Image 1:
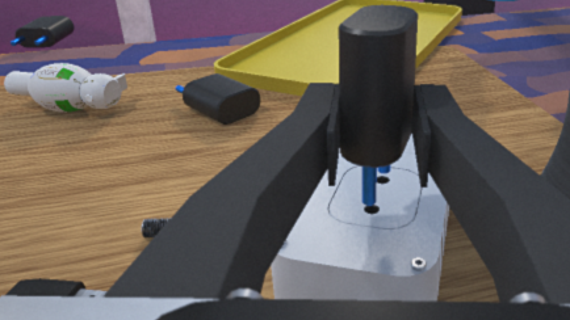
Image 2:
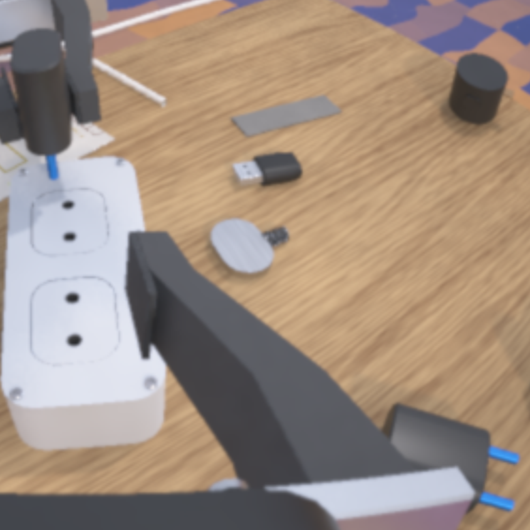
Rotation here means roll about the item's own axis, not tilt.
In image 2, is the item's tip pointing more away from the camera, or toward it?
away
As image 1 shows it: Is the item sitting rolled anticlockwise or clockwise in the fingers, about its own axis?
clockwise
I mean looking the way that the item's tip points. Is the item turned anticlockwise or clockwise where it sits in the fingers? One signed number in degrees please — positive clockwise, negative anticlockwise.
+15
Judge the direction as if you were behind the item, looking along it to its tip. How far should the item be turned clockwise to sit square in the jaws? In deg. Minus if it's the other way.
-15
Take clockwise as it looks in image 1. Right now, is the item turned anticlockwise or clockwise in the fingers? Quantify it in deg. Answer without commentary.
15° clockwise
